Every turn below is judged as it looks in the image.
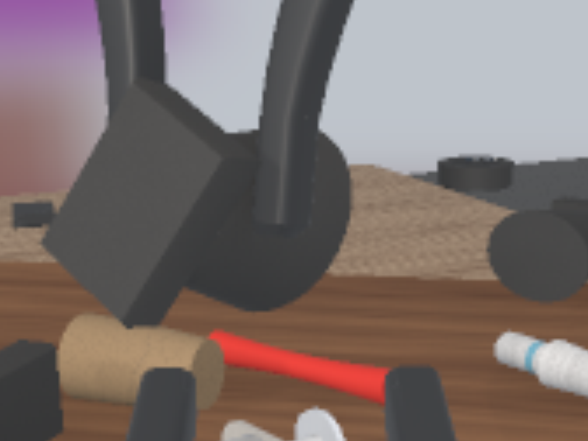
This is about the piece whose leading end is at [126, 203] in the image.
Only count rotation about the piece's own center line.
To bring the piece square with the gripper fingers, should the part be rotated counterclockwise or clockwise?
Counterclockwise

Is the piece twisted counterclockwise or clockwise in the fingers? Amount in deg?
Clockwise, 31.1°
